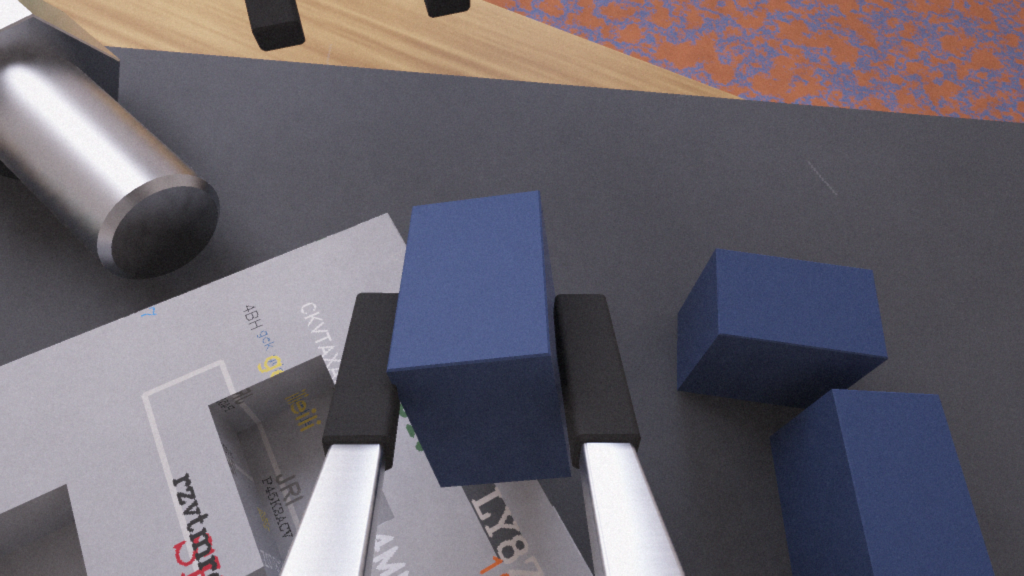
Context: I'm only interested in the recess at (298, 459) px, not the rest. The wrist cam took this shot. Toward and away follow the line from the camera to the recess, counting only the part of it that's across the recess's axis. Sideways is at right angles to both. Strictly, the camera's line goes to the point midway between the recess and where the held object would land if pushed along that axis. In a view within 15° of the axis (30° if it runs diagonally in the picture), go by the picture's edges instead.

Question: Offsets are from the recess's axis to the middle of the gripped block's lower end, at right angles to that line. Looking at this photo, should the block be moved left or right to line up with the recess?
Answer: It should be moved left.
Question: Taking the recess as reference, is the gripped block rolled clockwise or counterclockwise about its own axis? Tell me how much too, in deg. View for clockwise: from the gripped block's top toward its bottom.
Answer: 28 deg clockwise
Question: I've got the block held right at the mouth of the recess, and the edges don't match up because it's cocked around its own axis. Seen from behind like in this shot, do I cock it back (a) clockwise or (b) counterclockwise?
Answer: b
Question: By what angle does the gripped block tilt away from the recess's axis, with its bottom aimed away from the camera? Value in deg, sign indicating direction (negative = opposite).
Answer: -18
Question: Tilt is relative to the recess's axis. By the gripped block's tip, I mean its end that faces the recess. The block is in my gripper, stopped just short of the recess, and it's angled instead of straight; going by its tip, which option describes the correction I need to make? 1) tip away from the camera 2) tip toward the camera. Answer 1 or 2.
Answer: 1
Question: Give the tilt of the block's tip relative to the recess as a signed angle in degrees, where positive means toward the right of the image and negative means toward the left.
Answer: +5°
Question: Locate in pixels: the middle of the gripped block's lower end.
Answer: (505, 395)
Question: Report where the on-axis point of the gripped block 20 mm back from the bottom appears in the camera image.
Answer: (486, 326)
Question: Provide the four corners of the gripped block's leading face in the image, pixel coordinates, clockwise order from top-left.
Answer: (452, 329), (558, 318), (571, 477), (441, 488)
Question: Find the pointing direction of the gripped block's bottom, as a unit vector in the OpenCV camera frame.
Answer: [0.15, 0.69, 0.70]
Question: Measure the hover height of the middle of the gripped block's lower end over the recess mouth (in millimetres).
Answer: 10.2
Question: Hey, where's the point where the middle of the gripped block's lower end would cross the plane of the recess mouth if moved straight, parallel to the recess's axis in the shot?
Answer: (503, 413)
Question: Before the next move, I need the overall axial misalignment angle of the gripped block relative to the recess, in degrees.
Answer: 19
